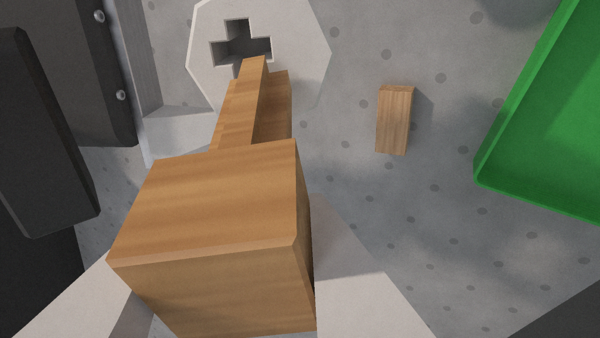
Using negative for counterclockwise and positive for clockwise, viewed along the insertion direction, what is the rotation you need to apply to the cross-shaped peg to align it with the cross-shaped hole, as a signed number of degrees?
+5°
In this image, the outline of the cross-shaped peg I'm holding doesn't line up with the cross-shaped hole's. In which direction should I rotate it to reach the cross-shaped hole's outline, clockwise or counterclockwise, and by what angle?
Clockwise, 5°.
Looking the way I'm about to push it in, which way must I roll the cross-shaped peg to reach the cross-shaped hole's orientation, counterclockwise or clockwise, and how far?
Clockwise, 5°.
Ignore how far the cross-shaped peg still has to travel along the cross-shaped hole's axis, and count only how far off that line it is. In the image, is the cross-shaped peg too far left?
No
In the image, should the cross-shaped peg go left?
Yes
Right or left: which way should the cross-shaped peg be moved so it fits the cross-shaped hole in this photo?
left
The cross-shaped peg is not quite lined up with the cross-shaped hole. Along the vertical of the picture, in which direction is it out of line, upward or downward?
Downward
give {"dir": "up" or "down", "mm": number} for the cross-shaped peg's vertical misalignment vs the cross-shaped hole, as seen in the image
{"dir": "down", "mm": 11.8}
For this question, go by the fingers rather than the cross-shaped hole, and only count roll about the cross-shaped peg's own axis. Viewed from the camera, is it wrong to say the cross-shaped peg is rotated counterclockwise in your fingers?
No
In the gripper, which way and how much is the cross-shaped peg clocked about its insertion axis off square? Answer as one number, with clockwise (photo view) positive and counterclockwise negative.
-6°
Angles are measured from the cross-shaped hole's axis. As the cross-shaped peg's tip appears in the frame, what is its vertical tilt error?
Tip tilted up
